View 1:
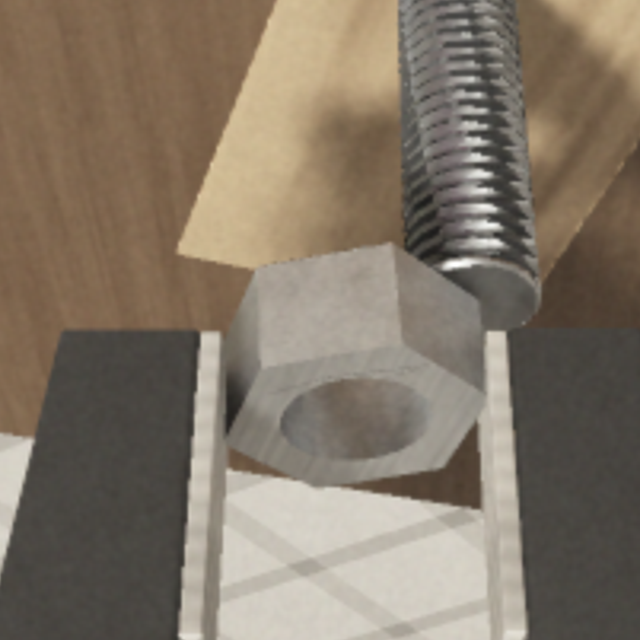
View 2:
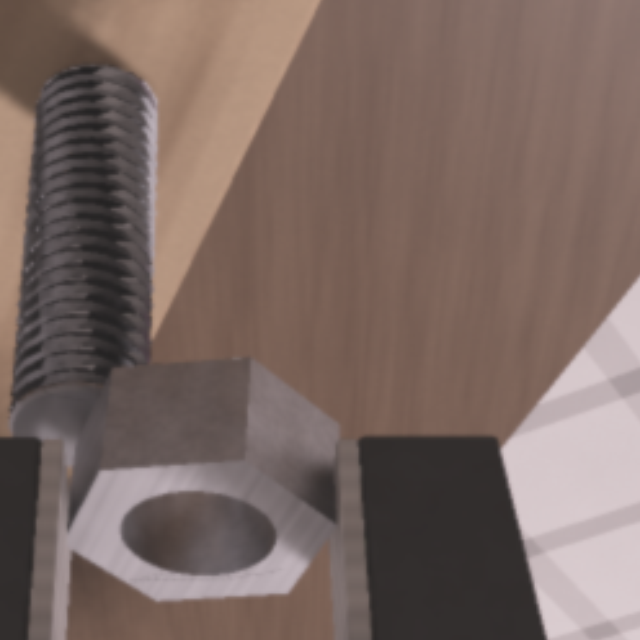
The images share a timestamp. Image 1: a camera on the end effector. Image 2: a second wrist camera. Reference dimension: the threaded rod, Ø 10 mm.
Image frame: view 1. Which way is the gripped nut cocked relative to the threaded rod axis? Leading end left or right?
left
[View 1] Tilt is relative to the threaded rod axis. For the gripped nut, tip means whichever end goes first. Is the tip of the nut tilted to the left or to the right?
The tip is tilted to the left.
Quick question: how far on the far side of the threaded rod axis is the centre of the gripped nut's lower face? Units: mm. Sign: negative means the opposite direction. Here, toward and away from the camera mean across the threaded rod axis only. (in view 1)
0.4
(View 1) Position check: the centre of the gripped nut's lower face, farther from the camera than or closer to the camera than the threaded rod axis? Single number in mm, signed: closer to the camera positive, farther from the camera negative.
-0.4
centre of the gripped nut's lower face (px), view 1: (349, 318)
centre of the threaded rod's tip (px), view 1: (473, 304)
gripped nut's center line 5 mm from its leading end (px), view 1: (353, 377)
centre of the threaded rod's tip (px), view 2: (78, 429)
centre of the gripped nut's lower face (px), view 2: (206, 430)
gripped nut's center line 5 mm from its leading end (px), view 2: (201, 490)
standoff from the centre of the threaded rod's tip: 0.7 mm
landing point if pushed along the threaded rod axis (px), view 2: (206, 422)
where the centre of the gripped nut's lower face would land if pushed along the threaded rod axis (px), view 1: (349, 311)
